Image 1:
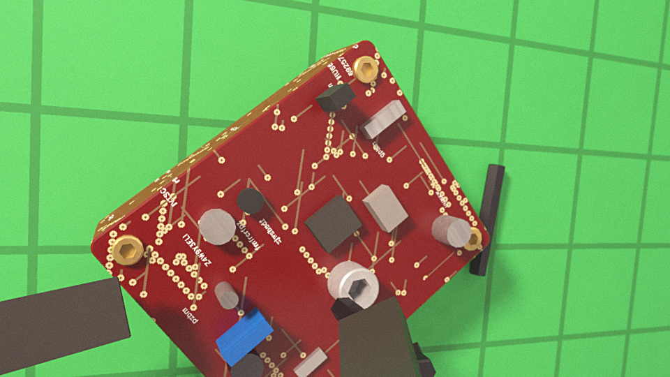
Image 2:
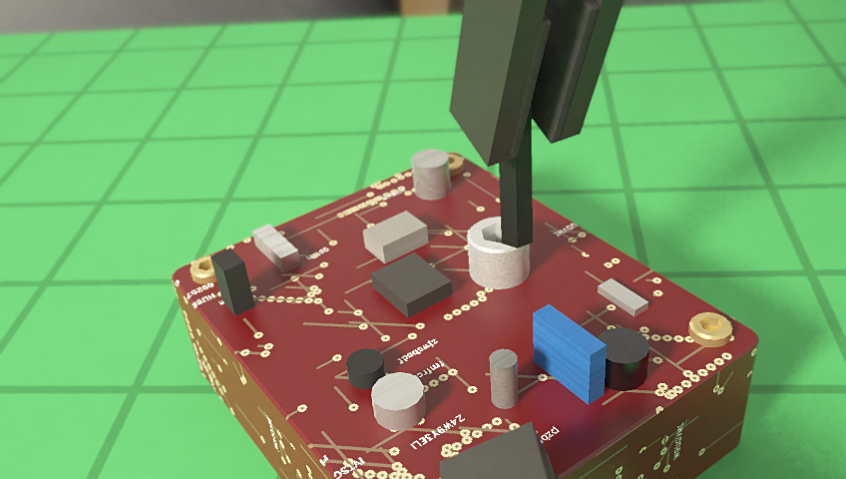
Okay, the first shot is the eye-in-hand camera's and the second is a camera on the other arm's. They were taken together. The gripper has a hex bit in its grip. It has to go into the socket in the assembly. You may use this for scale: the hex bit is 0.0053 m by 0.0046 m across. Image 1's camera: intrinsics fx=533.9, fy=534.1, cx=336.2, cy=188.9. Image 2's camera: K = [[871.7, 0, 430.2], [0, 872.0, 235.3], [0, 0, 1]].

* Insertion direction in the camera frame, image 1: [-0.36, -0.10, 0.93]
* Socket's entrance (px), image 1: [359, 290]
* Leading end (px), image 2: [516, 239]
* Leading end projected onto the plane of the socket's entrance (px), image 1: [338, 304]
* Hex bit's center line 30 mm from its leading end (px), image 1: [411, 366]
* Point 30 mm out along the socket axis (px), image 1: [433, 341]
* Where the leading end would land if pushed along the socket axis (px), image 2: [517, 251]
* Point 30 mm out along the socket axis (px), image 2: [491, 51]
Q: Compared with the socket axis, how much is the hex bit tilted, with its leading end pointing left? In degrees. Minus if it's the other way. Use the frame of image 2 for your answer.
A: 0
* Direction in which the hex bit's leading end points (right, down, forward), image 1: [-0.36, -0.10, 0.93]
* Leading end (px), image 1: [341, 307]
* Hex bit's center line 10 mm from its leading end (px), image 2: [515, 182]
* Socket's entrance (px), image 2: [498, 232]
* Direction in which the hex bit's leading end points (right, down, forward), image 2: [0.07, 0.82, 0.57]
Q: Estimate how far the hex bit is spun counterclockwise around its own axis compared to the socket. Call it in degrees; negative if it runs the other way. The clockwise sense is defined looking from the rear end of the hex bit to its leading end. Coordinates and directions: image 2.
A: -9
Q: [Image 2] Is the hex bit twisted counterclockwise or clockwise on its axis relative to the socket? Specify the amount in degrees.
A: Clockwise, 9°
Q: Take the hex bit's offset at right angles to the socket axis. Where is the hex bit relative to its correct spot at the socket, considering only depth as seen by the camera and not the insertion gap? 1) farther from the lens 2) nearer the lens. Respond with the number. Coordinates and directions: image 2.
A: 2
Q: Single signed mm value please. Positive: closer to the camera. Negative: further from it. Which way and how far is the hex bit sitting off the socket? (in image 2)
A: 5
